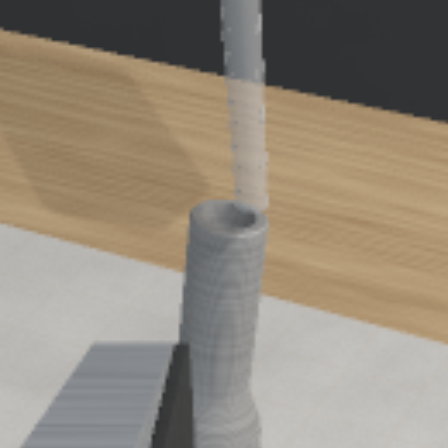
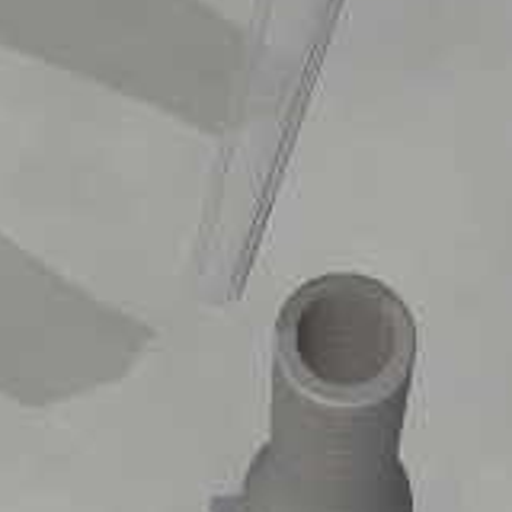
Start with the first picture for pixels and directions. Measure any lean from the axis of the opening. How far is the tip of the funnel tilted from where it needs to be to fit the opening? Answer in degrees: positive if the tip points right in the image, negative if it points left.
+9°
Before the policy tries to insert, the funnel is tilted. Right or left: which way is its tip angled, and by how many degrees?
Right, 9 degrees
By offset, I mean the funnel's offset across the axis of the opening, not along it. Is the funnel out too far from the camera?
No
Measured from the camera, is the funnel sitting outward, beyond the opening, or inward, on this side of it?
Inward
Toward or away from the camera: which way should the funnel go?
Away from the camera
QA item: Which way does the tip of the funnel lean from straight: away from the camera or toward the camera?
The tip leans 6° toward the camera.
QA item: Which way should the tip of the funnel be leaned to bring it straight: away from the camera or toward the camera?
The tip should be leaned 6° away from the camera.
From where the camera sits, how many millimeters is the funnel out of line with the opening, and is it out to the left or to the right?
3.3 mm, to the right
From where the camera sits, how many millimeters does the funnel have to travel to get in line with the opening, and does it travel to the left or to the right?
3.3 mm, to the left
